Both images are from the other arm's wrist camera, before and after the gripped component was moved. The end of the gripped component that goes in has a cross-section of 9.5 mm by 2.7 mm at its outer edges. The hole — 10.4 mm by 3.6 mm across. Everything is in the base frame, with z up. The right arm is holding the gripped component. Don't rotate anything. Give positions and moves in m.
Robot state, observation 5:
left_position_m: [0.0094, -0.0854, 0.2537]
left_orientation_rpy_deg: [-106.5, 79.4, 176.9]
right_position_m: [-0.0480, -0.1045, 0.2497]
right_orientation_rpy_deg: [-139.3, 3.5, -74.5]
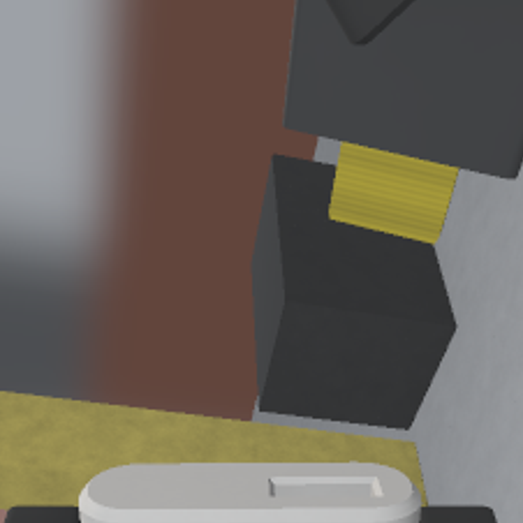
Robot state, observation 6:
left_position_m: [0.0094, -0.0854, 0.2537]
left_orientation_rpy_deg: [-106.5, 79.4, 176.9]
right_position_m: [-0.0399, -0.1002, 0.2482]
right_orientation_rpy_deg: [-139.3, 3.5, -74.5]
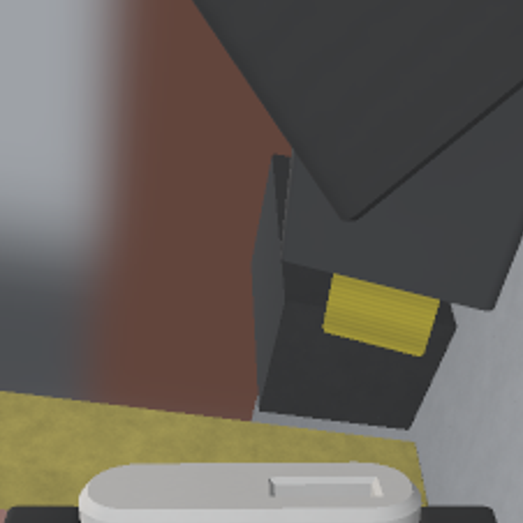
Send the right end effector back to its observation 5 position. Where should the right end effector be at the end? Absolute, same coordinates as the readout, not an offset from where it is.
[-0.0480, -0.1045, 0.2497]
